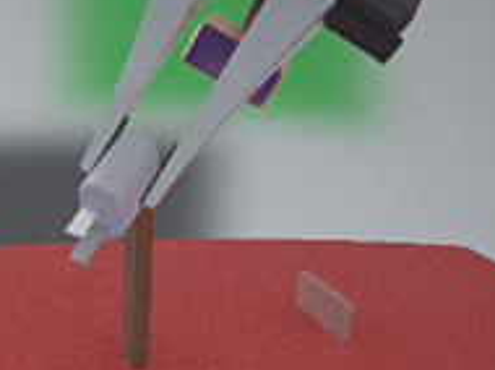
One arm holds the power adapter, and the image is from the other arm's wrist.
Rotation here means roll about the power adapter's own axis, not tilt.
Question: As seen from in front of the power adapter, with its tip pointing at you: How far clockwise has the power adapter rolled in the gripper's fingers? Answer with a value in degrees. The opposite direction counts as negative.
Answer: -18.7

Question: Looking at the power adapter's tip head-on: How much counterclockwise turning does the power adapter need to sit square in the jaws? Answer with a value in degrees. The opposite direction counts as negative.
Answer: -18.7

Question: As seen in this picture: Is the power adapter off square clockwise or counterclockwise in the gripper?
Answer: counterclockwise
